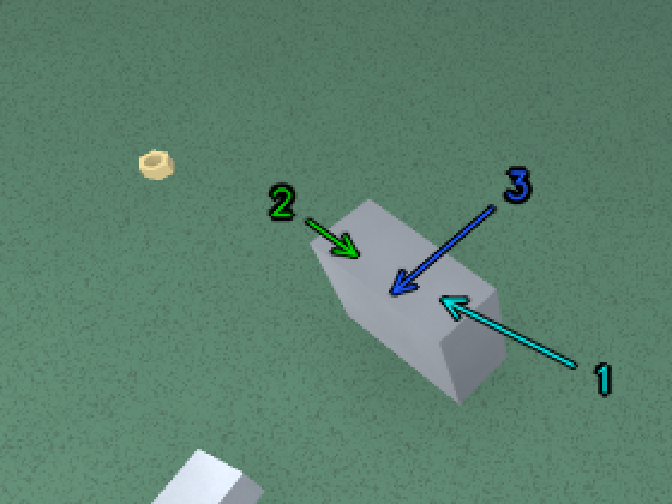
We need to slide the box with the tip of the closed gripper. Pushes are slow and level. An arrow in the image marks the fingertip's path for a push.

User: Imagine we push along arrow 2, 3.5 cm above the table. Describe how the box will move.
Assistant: It slides along with almost no turn.
